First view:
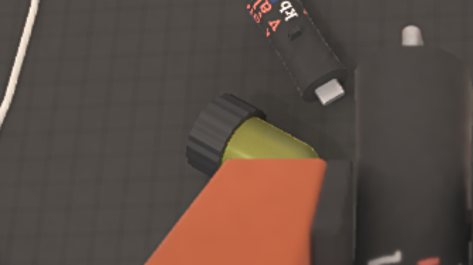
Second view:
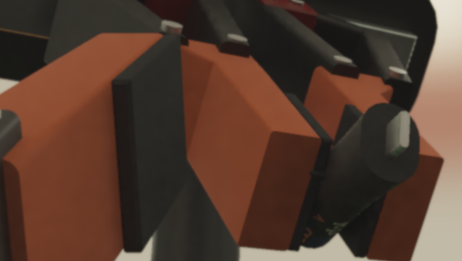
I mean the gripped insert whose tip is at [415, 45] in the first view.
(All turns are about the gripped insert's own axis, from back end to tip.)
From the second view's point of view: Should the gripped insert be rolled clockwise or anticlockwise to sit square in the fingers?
anticlockwise

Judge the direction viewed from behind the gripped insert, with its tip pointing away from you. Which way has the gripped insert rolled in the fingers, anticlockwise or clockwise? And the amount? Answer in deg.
8 deg anticlockwise
